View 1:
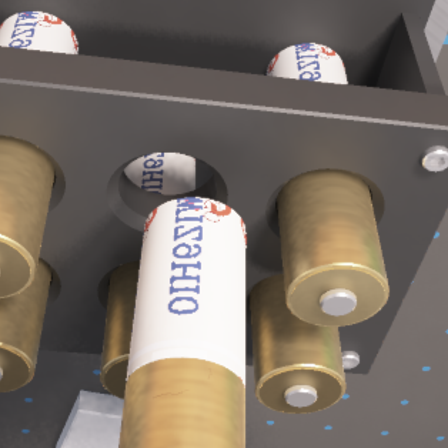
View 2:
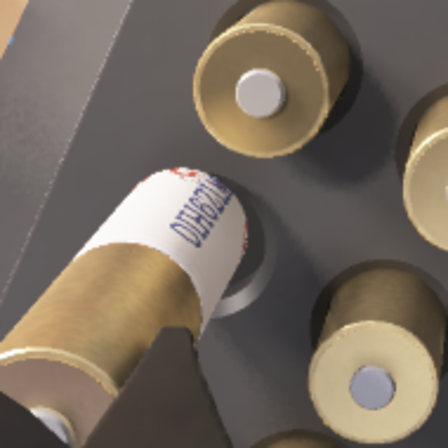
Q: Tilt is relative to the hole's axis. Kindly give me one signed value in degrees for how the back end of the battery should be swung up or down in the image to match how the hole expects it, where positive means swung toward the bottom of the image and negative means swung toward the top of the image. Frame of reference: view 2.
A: -2°
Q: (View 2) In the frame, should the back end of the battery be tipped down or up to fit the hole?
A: up
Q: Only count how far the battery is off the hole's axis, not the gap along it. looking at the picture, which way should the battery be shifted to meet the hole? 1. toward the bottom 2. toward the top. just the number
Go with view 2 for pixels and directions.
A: 1
